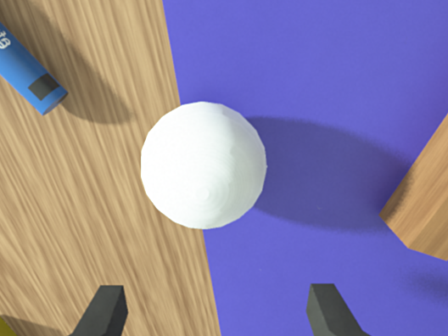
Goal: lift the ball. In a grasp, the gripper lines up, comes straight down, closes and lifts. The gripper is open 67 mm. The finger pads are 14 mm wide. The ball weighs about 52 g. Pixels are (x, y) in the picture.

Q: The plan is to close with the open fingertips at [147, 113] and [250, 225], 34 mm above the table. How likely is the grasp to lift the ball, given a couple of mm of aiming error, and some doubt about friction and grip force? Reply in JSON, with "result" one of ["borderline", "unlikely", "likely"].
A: {"result": "likely"}
